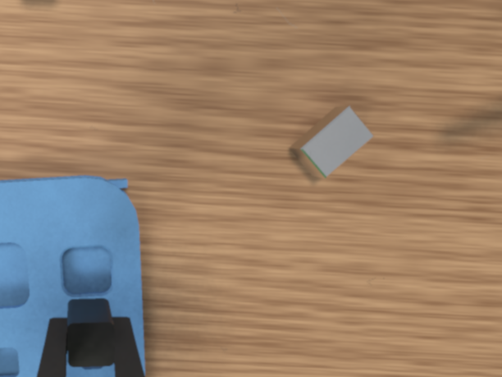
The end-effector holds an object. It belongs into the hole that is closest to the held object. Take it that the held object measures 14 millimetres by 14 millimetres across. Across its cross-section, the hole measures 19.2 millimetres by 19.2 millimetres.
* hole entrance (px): (86, 271)
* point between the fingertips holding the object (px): (89, 321)
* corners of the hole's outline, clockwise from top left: (61, 249), (109, 246), (112, 293), (64, 295)
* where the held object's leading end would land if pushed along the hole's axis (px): (88, 290)
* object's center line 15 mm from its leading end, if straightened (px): (89, 337)
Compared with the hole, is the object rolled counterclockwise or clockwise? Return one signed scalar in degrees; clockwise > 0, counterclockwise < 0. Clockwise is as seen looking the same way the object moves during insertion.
2
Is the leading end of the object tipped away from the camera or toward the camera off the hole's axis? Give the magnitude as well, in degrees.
0 deg
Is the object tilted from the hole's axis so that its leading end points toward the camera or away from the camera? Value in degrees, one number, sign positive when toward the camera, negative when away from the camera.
0
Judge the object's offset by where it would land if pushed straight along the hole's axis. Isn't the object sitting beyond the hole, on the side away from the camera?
Yes
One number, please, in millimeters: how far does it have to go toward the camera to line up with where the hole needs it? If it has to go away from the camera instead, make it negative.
+8 mm
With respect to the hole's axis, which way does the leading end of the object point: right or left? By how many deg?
2 deg left
